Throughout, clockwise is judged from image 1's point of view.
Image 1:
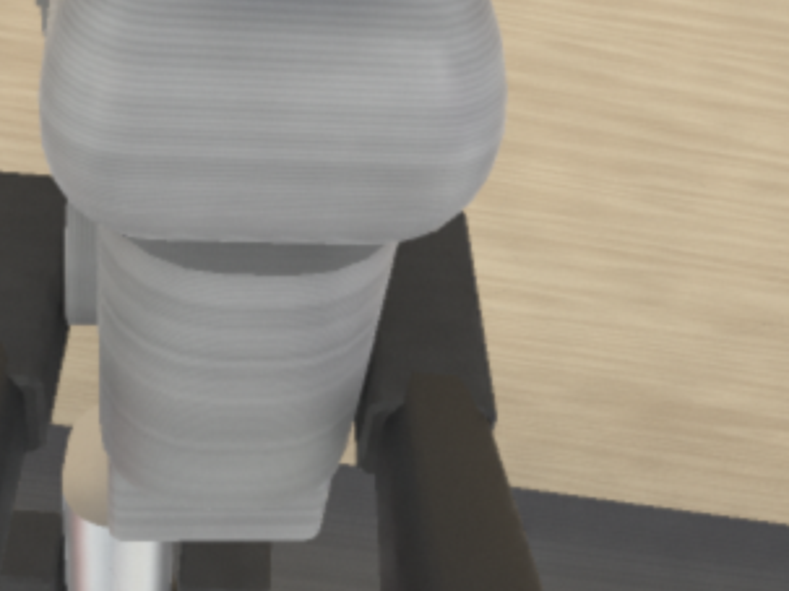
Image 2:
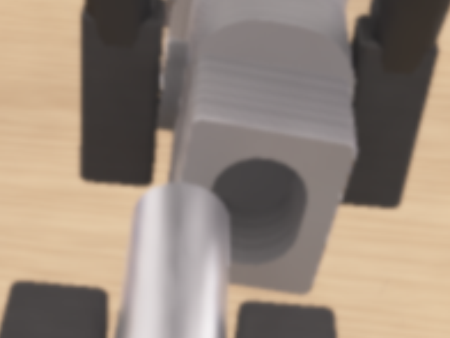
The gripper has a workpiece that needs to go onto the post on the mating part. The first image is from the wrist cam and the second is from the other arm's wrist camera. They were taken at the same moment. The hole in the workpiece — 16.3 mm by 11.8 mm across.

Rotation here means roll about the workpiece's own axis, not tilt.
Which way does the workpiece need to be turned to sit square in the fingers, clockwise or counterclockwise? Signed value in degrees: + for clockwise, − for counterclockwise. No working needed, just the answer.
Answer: 5
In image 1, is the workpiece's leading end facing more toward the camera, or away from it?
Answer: away
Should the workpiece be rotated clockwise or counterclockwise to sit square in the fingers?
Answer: clockwise
